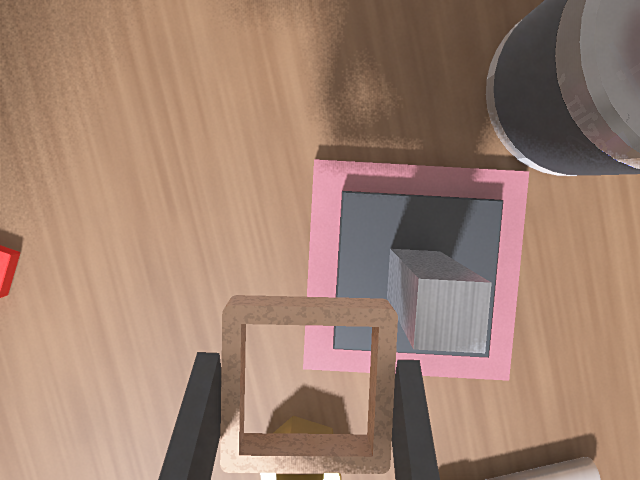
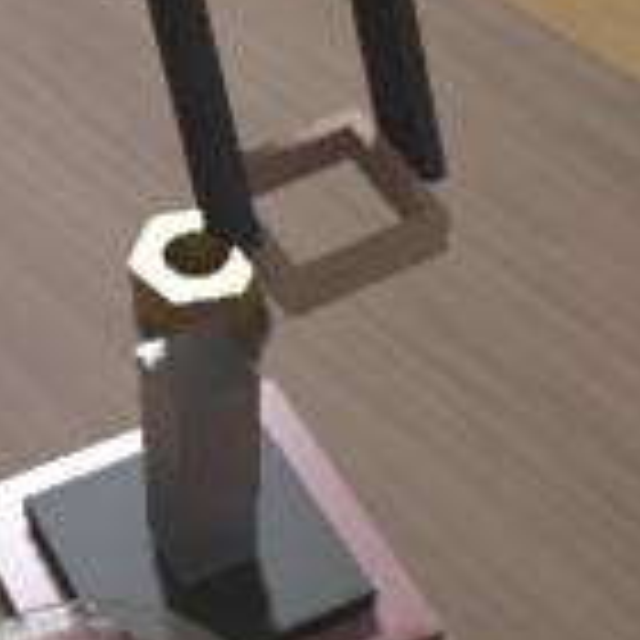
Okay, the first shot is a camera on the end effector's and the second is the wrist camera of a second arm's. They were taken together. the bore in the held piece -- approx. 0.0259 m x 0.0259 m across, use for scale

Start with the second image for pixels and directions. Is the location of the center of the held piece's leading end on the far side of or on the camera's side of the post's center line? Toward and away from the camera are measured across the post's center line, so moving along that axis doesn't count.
far side

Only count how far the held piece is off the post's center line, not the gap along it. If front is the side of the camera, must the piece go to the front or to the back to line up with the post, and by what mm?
To the front, 25.1 mm.

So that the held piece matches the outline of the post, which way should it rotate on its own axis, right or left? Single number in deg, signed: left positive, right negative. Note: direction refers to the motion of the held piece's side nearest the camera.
1.2

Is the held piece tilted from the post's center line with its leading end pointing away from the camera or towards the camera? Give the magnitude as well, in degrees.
1.3° away

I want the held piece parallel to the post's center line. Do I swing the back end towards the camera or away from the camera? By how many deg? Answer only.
1.3° away
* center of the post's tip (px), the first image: (452, 316)
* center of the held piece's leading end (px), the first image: (307, 374)
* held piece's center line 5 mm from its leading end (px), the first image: (308, 383)
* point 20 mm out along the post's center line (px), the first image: (478, 344)
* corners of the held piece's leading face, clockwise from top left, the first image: (229, 294), (390, 298), (382, 450), (226, 448)
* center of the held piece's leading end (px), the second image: (324, 228)
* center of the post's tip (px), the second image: (198, 363)
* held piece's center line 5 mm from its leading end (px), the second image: (324, 208)
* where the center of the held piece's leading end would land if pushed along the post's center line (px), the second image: (323, 262)
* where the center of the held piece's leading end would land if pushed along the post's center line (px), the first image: (309, 359)
